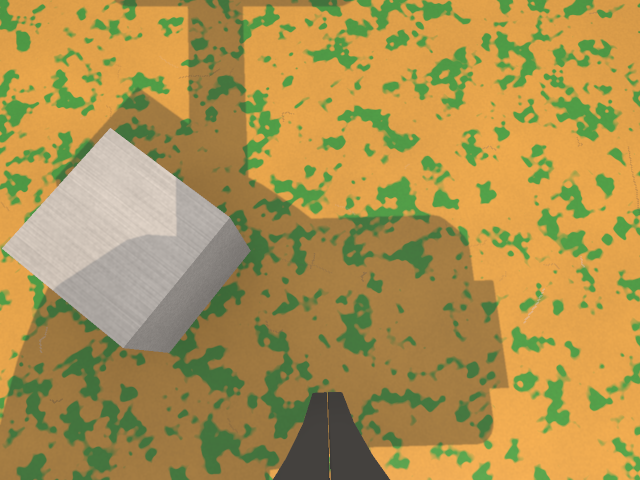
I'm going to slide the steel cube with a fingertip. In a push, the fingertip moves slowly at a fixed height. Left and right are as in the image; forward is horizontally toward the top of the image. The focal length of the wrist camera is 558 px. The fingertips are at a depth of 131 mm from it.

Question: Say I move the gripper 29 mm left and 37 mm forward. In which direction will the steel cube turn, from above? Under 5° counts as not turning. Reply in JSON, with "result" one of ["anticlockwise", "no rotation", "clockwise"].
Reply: {"result": "anticlockwise"}

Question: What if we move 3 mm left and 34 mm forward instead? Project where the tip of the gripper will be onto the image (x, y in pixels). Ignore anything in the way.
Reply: (316, 259)

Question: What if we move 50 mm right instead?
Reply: (540, 402)
